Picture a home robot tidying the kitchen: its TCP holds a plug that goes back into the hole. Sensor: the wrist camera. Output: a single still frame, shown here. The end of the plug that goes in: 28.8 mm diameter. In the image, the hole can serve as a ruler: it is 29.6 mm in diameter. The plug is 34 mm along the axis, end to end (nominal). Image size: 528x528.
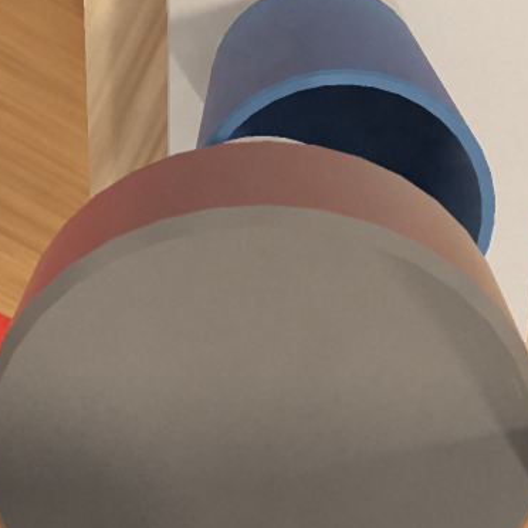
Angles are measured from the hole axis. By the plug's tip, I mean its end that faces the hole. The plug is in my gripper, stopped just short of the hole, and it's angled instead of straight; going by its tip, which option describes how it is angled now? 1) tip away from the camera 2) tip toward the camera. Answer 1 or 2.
2
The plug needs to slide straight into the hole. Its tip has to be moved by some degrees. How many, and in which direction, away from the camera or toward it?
2 degrees, away from the camera.
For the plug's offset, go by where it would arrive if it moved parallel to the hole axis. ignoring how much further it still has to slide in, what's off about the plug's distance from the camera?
it's too far
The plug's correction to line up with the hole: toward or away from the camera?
Toward
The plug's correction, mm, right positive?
8 mm
